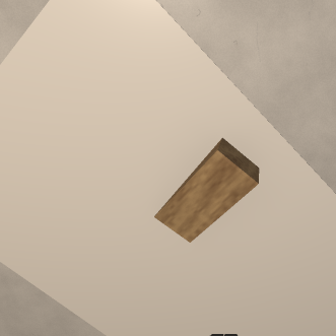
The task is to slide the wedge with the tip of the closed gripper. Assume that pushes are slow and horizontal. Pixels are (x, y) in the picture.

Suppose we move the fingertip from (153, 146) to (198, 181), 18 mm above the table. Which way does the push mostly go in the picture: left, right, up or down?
right

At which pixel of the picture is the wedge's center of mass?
(213, 187)

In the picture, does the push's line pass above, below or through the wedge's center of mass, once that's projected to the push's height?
Through it

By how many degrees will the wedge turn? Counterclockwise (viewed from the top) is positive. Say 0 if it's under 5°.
0
